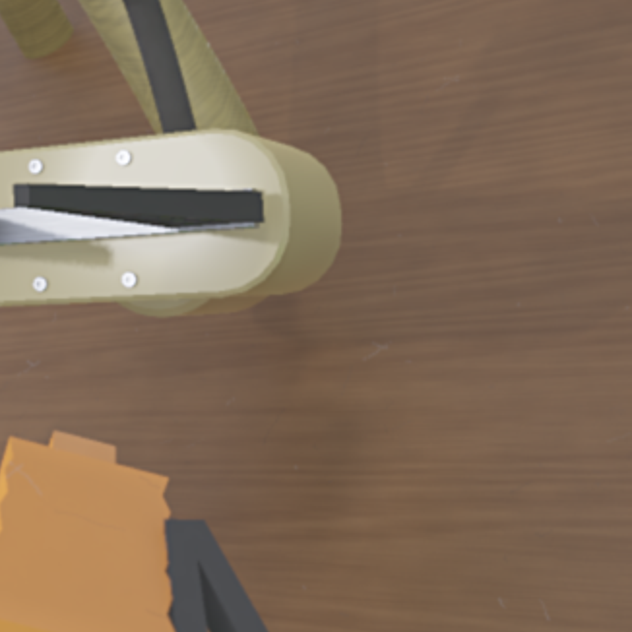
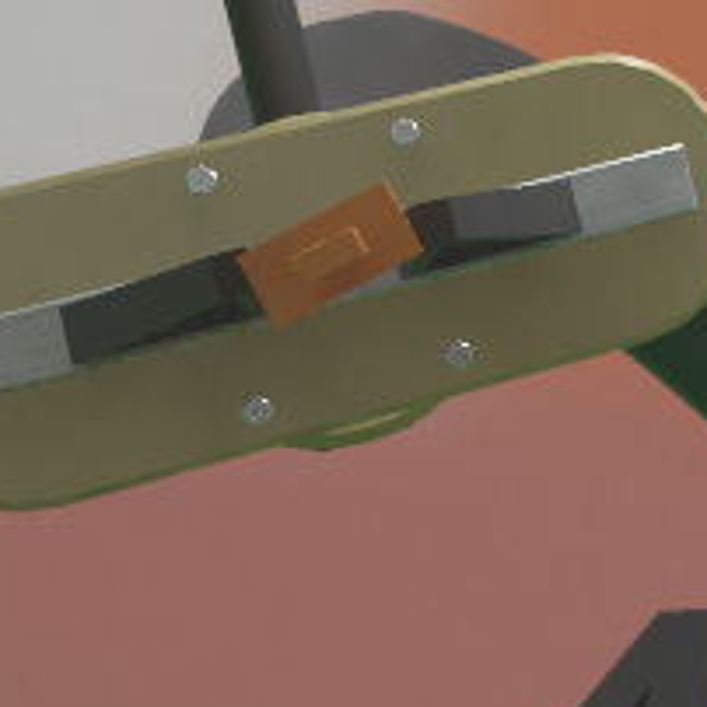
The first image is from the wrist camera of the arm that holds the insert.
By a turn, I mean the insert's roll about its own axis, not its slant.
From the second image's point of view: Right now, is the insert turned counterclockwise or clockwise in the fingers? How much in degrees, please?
15 degrees counterclockwise
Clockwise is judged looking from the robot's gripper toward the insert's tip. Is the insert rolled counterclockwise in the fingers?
no
